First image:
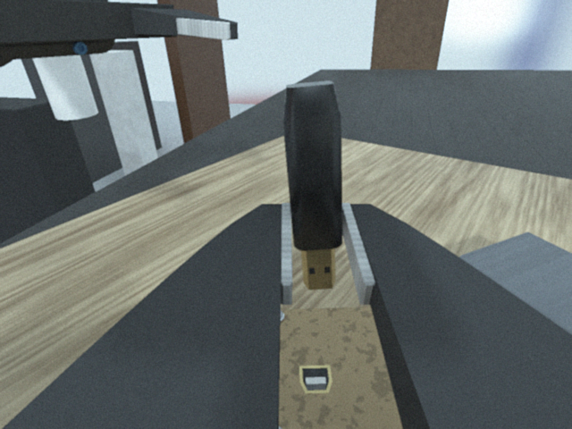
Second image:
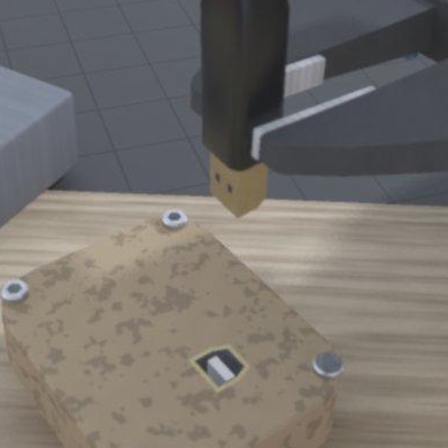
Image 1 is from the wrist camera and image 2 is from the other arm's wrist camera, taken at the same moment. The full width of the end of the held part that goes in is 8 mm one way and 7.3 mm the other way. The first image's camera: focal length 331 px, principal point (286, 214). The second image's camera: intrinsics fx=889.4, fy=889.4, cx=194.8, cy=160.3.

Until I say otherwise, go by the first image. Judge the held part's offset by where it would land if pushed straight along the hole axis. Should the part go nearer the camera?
No
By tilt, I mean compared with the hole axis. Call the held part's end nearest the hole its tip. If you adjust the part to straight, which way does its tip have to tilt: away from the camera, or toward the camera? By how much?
Away from the camera, 4 degrees
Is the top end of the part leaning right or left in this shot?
Left.
